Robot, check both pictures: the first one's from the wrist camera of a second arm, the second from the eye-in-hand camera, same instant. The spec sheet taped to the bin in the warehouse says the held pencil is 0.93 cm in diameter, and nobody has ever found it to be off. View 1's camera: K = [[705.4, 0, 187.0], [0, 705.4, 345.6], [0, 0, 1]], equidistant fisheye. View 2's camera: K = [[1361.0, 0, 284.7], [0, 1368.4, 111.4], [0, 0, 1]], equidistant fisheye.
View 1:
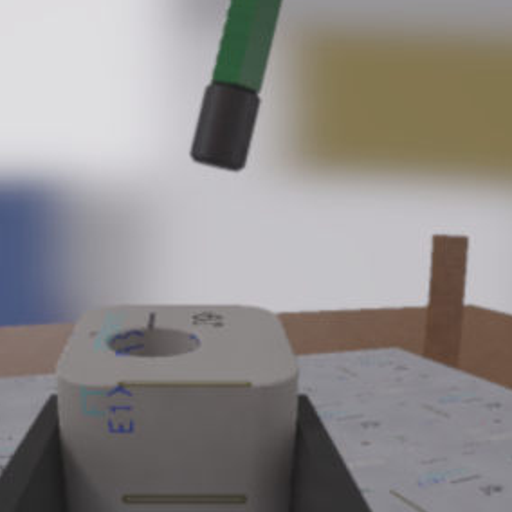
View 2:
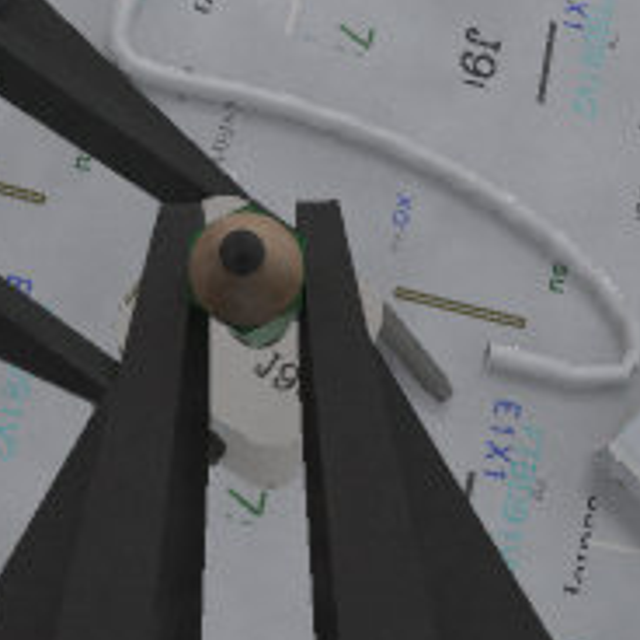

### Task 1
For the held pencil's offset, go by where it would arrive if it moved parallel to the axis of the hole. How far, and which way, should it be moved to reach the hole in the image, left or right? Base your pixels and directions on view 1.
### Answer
10 mm left
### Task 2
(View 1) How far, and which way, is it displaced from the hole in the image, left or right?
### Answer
10 mm right
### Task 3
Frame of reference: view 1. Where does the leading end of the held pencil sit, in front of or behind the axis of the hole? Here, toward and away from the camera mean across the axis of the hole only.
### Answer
behind
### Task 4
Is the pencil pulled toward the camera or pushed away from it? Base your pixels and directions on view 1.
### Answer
pushed
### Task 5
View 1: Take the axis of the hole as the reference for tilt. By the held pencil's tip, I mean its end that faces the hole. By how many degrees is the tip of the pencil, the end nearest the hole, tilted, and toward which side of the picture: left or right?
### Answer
13.1° to the left
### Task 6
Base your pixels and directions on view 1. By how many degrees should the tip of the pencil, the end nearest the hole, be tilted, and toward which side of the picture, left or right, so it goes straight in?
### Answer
13.1° to the right
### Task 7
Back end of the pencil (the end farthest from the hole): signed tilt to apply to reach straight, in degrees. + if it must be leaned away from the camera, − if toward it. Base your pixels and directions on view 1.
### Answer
-7.5°
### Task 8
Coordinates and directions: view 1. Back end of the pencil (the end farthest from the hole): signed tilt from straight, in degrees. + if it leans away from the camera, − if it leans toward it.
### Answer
7.5°
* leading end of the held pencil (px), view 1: (215, 166)
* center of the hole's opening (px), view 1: (154, 340)
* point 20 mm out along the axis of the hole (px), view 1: (152, 217)
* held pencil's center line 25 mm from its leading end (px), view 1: (250, 22)
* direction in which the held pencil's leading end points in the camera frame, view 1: [-0.23, 0.95, 0.20]
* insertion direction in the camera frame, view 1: [0.00, 0.94, 0.33]
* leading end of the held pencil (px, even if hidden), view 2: (259, 318)
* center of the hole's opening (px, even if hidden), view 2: (255, 297)
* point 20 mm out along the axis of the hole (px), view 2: (257, 259)
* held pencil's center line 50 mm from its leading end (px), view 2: (255, 305)
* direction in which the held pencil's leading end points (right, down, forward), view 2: [-0.01, 0.18, 0.98]
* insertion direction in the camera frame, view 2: [-0.03, 0.43, 0.90]
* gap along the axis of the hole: 27 mm
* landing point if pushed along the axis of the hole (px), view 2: (256, 364)
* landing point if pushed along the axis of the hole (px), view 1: (214, 327)
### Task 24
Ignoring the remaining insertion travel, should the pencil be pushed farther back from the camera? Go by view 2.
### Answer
Yes.
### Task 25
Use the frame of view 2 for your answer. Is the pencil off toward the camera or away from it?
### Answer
toward
